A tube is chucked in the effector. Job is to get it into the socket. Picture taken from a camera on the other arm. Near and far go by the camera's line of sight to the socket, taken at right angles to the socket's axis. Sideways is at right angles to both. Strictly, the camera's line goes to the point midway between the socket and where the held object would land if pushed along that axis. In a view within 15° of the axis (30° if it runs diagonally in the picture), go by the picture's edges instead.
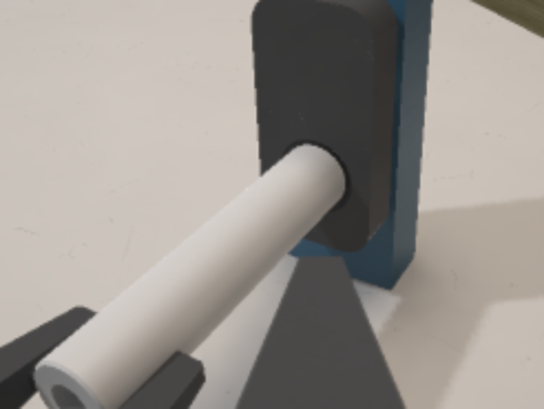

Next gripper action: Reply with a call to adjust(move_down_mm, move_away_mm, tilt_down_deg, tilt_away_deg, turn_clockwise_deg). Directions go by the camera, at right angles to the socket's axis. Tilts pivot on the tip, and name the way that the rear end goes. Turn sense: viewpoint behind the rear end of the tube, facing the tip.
adjust(0.3, 0.4, 0, 0, 0)
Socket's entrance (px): (315, 176)
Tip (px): (315, 175)
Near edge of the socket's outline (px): (335, 157)
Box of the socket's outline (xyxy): [285, 144, 346, 207]
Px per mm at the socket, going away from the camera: 2.2
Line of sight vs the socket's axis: 43°
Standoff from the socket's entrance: 0.2 mm
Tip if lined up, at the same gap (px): (315, 176)
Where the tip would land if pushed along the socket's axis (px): (315, 175)
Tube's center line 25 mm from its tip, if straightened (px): (274, 213)
